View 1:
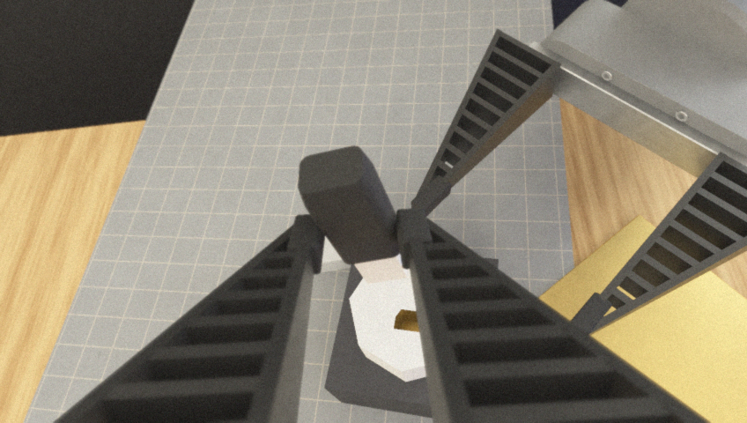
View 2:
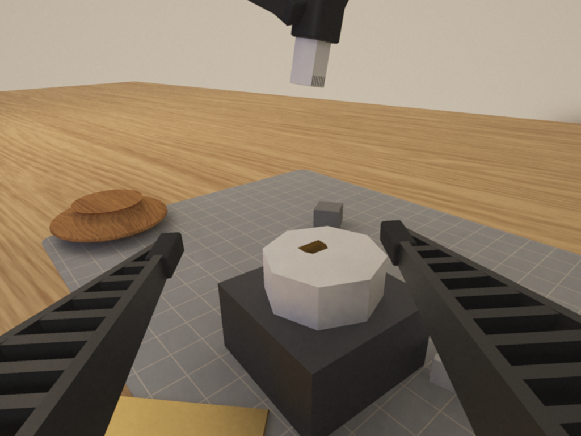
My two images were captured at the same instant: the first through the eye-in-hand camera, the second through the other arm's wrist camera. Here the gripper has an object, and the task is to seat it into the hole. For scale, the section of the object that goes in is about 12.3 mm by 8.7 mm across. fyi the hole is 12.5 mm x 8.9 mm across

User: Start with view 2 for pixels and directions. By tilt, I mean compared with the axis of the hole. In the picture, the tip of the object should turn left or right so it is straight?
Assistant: right

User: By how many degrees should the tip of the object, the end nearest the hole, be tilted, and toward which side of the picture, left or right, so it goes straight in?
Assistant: 8.4° to the right

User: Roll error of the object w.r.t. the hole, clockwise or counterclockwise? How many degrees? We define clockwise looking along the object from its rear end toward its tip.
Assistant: Counterclockwise, 13.0°

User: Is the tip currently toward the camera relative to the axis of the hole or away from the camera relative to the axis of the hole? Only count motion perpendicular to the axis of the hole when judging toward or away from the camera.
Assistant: Away

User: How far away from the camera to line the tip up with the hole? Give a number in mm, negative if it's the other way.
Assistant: -4.3

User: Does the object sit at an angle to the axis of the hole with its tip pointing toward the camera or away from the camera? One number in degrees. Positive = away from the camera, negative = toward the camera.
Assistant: -3.3
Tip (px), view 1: [387, 268]
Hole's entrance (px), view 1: [409, 320]
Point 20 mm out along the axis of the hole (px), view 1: [405, 304]
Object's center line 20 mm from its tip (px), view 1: [367, 235]
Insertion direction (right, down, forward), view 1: [0.15, 0.49, 0.86]
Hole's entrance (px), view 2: [314, 247]
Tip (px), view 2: [308, 85]
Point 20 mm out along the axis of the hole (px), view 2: [314, 206]
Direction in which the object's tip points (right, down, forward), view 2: [-0.14, 0.92, 0.38]
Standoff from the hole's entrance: 68.2 mm
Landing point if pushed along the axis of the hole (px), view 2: [307, 242]
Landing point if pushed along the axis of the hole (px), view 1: [407, 332]

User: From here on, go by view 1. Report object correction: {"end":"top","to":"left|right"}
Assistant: {"end":"top","to":"right"}

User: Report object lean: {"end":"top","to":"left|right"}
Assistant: {"end":"top","to":"left"}

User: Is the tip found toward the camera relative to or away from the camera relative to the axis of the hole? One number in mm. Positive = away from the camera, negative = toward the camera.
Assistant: -4.7
